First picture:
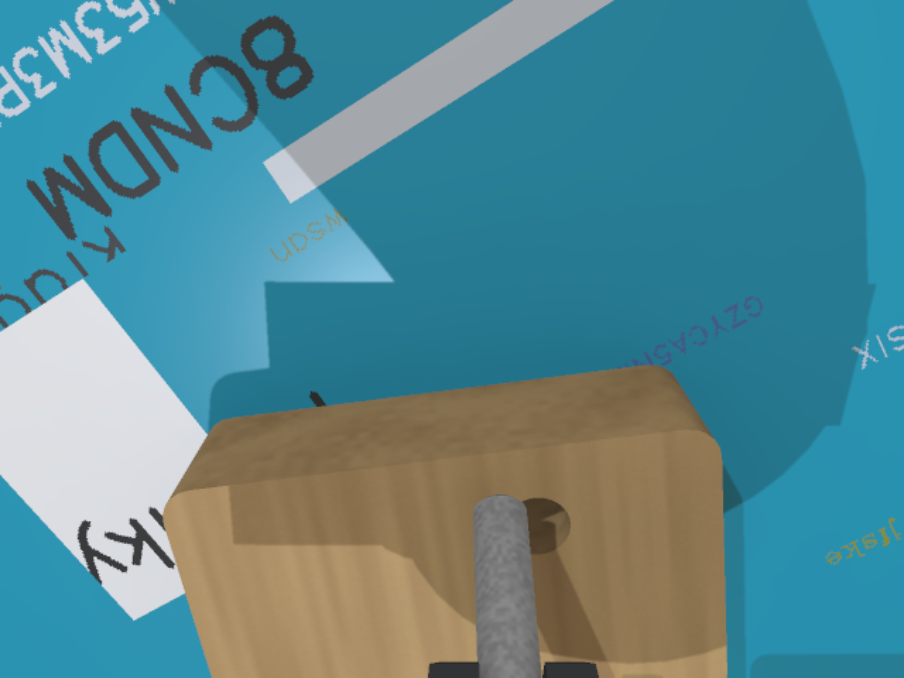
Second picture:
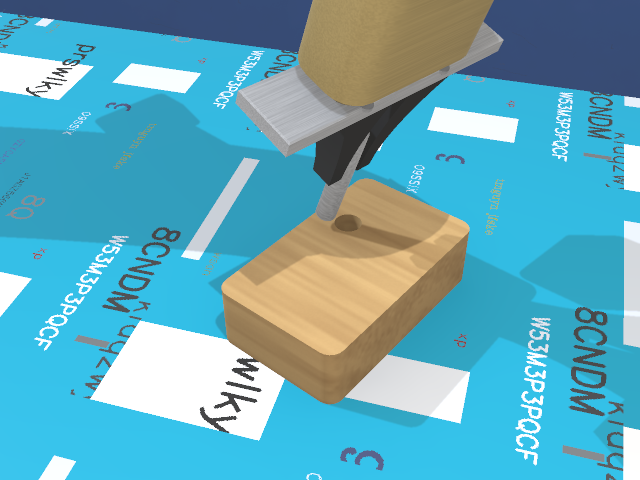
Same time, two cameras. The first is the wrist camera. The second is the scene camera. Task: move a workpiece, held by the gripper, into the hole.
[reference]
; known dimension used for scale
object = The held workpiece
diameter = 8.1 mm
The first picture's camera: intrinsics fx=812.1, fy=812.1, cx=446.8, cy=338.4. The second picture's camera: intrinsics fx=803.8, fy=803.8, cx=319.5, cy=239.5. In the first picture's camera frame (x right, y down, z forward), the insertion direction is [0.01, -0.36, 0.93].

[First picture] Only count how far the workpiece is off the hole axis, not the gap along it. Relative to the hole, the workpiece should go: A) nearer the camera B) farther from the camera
B
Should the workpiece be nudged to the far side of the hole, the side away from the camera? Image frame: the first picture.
Yes
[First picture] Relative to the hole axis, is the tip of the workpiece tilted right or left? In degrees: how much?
Right, 2.5 deg
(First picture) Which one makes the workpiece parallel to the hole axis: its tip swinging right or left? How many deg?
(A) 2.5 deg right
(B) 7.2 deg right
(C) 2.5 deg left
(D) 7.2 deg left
C
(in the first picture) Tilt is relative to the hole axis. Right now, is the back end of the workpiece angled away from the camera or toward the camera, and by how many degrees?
Away from the camera, 19.4 degrees
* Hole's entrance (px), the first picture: (537, 526)
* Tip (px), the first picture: (499, 507)
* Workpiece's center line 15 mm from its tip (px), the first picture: (504, 595)
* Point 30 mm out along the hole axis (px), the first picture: (560, 665)
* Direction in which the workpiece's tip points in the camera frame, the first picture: [0.00, -0.65, 0.76]
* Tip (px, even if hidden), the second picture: (325, 214)
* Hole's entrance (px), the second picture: (348, 222)
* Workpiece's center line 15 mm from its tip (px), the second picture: (334, 190)
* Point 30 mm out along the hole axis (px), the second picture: (349, 158)
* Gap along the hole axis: 4.2 mm
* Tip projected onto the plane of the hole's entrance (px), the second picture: (325, 222)
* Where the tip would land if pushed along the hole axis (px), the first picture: (498, 492)
